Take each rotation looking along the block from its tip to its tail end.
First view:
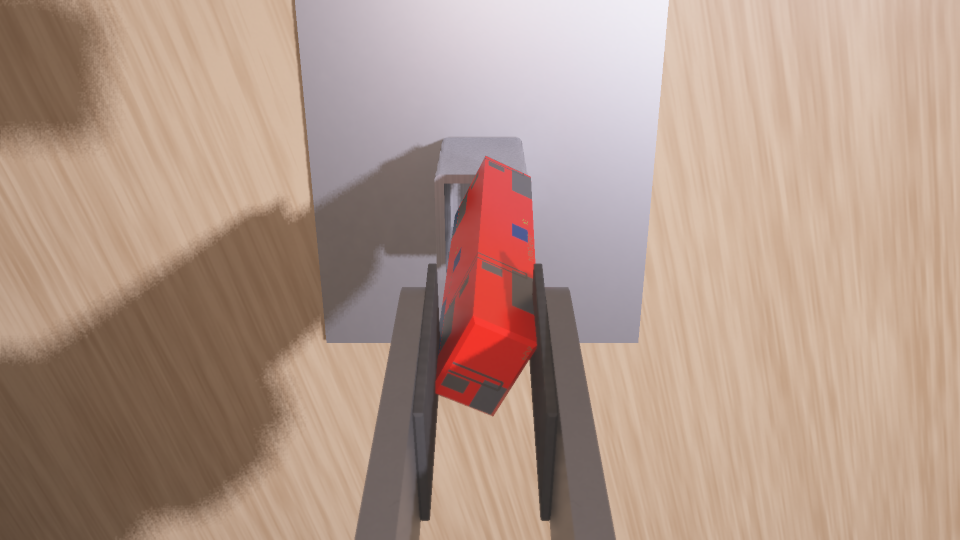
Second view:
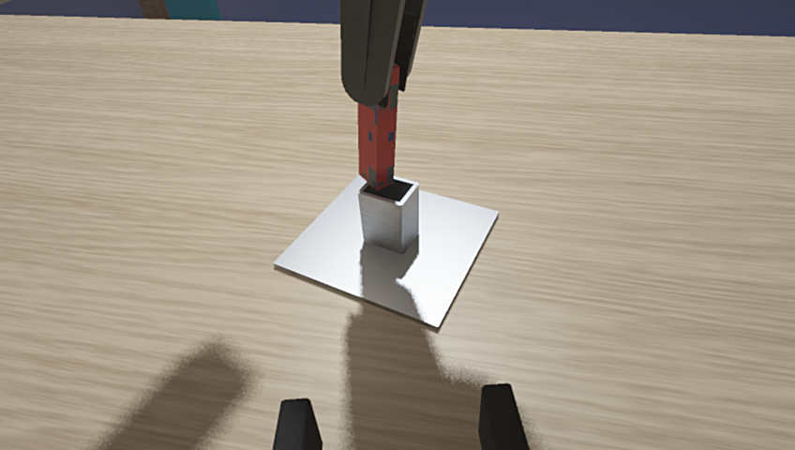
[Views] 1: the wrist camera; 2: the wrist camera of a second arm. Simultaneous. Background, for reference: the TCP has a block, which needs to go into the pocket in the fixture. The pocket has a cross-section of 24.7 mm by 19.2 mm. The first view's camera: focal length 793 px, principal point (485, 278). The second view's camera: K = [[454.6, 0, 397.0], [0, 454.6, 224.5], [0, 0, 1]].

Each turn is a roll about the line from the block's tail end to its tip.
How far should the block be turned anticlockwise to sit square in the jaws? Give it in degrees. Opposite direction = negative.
-26
